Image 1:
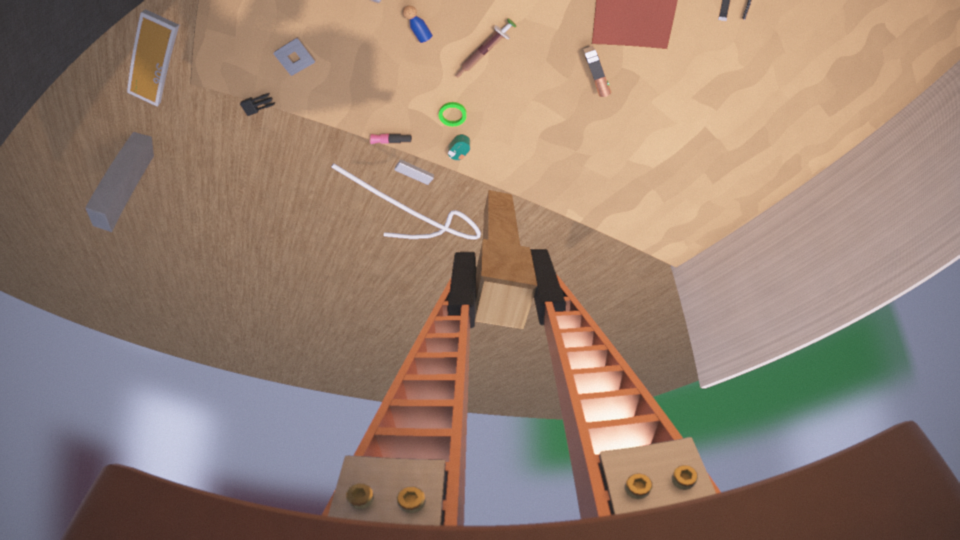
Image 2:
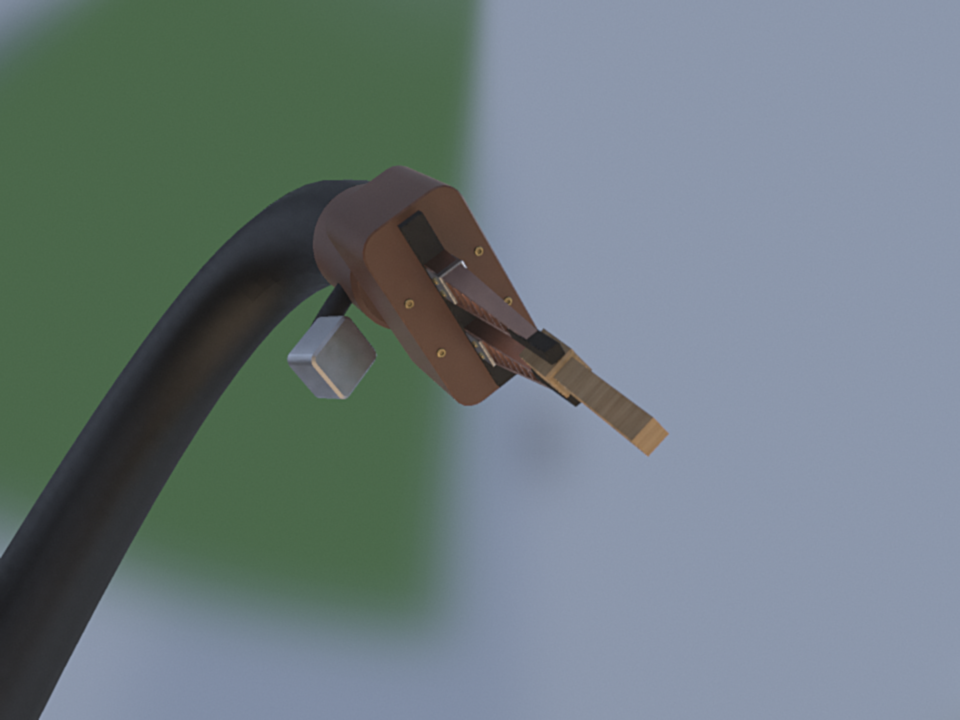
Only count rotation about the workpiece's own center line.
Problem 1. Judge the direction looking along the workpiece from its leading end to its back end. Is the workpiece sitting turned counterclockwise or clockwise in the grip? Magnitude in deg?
13° counterclockwise

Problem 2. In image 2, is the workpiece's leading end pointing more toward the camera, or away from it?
Toward

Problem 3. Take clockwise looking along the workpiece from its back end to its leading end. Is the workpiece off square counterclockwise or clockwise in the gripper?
Clockwise
